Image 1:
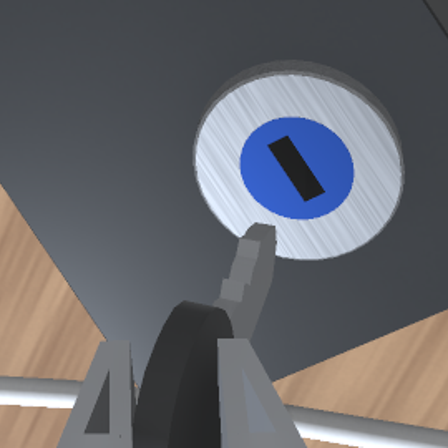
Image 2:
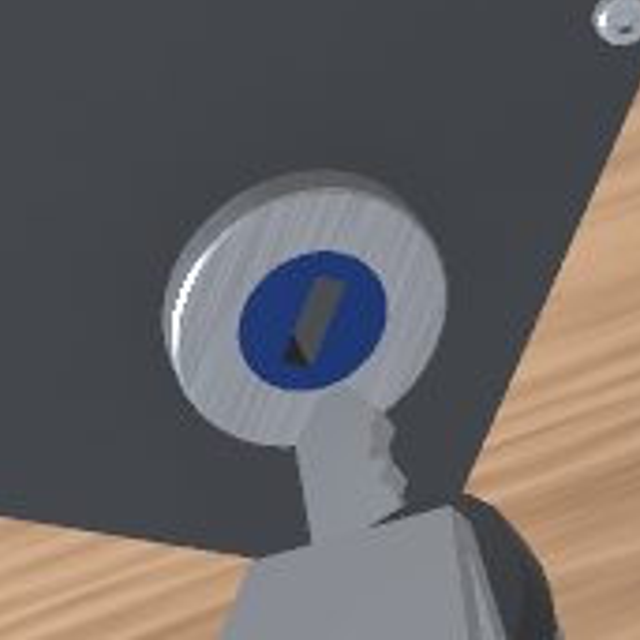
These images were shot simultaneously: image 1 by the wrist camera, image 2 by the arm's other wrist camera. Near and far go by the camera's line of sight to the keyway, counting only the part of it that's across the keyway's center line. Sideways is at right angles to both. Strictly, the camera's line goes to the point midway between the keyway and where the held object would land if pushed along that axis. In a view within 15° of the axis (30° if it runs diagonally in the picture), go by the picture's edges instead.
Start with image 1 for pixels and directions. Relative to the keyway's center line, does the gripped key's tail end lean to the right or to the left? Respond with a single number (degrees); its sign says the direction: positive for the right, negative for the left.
-10.2
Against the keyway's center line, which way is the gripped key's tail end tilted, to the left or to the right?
left
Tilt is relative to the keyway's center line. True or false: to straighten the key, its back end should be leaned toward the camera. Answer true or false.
true
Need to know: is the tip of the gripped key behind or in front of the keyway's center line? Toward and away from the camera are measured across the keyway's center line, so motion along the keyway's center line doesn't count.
behind
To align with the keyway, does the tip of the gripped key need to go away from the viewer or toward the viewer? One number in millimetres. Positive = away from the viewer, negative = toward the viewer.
-1
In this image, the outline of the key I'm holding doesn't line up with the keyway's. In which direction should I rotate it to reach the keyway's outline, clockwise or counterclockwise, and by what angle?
Counterclockwise, 29.8°.
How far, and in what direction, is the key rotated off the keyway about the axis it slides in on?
29.8 degrees clockwise
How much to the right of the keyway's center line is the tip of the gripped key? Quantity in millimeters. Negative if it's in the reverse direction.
-3
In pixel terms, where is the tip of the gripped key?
(266, 232)
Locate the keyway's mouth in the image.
(296, 168)
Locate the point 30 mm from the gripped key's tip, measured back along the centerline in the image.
(187, 432)
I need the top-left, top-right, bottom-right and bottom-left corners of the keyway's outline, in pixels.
(266, 145), (287, 134), (325, 192), (304, 201)
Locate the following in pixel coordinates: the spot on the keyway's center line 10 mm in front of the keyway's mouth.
(293, 210)
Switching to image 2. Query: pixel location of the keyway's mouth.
(313, 321)
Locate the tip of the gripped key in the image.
(339, 401)
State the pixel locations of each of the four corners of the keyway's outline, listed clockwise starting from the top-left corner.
(316, 275), (346, 282), (310, 367), (281, 361)
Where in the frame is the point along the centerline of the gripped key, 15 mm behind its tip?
(363, 515)
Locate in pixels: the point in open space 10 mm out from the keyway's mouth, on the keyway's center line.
(351, 388)
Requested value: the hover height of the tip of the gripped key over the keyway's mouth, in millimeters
14 mm
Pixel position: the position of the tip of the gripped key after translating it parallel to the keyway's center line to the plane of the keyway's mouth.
(287, 307)
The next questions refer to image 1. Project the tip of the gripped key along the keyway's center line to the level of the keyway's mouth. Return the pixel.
(272, 172)
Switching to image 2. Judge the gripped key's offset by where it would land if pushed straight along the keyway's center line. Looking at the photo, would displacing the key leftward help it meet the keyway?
No
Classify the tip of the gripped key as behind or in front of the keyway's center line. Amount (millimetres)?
in front, 3 mm
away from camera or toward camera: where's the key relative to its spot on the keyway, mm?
toward camera, 3 mm
